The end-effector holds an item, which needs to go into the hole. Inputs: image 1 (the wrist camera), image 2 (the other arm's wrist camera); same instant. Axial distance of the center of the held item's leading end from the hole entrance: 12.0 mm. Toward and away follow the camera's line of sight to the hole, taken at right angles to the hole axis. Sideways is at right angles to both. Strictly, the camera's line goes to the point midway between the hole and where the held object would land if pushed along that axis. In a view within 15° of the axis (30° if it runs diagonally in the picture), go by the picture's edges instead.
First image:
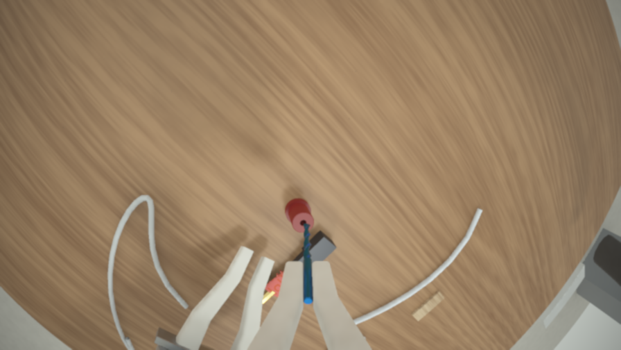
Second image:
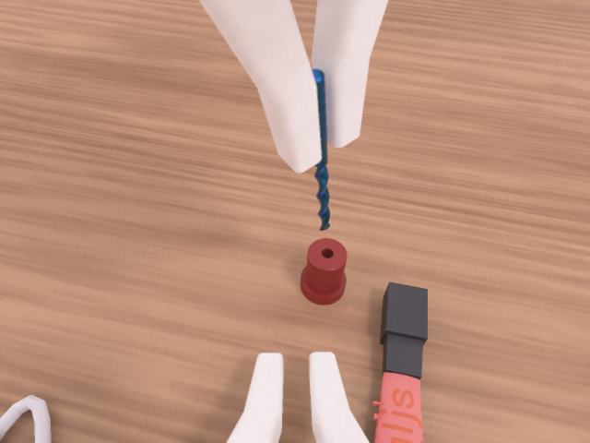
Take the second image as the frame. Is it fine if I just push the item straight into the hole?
Not yet. Tilt the item's back end 6° to the right and 10° away from the viewer, pivoting on its leading end. Move the item 2.5 mm to the right and 3.1 mm toward the viewer. Then push it straight in.
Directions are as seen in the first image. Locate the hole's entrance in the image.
(303, 223)
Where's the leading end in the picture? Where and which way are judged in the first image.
(307, 224)
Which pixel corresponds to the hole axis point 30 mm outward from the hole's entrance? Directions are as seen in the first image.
(312, 243)
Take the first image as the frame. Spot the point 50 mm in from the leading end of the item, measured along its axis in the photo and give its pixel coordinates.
(307, 272)
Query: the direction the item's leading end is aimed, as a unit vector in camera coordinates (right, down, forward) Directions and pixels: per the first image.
[-0.01, -0.32, 0.95]
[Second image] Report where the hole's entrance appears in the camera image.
(327, 253)
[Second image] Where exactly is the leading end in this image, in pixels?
(324, 227)
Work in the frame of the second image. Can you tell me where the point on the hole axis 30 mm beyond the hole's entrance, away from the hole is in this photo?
(335, 202)
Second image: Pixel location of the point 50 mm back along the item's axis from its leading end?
(318, 138)
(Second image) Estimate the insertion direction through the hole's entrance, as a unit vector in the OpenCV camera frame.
[-0.03, 0.64, 0.77]
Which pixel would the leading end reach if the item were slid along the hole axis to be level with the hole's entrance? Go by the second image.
(322, 246)
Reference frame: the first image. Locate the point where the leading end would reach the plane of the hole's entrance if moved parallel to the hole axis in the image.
(303, 217)
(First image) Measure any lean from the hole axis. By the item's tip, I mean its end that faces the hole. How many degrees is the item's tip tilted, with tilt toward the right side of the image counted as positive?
12°
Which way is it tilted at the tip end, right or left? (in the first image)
right
